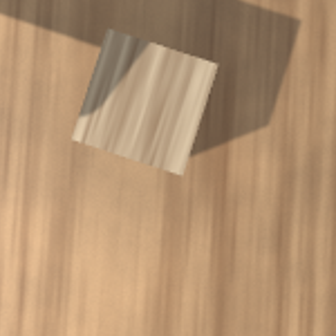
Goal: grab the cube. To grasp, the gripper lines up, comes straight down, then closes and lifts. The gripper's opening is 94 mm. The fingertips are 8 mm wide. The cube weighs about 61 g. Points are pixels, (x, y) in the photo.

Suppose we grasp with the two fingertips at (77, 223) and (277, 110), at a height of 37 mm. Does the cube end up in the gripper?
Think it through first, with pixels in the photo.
Way in: clear.
The fingers overlap it by 9 mm from their tips.
They meet a corner or a slope.
That's too steep for friction to hold.
Answer: No
